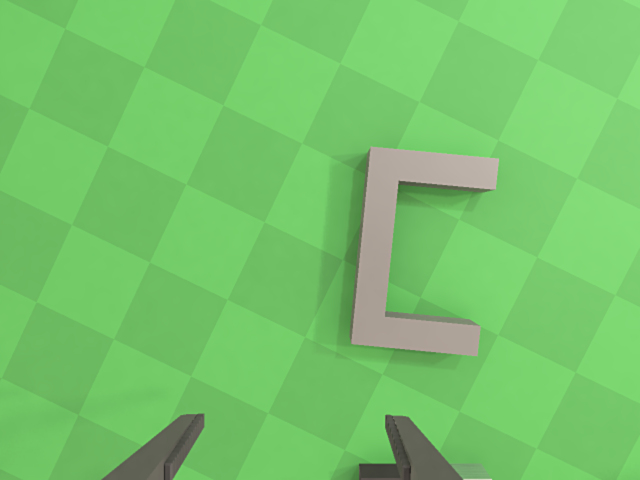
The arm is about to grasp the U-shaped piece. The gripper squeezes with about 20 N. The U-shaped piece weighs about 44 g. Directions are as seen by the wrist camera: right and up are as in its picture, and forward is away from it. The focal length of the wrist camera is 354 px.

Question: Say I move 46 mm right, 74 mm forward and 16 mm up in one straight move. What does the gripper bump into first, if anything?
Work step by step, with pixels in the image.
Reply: Path of the gripper's tip: (294, 420) to (384, 326)
Height above the table: 76 mm to 2 mm
After 75 mm, a finger hits the U-shaped piece at (440, 332).
Answer: The U-shaped piece

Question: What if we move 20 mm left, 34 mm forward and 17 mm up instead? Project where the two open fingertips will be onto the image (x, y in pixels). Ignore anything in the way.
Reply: (186, 345) and (328, 346)

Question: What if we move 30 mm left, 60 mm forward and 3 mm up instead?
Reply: (186, 357) and (308, 358)

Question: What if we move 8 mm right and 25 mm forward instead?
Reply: (242, 389) and (392, 390)

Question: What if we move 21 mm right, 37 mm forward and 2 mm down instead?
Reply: (276, 384) and (415, 385)

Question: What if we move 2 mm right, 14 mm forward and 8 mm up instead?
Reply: (222, 382) and (384, 383)

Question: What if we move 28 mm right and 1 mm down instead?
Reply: (281, 422) and (461, 423)

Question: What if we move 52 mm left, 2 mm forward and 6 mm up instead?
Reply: (65, 398) and (241, 399)

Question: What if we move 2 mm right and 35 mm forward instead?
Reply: (233, 381) and (374, 382)
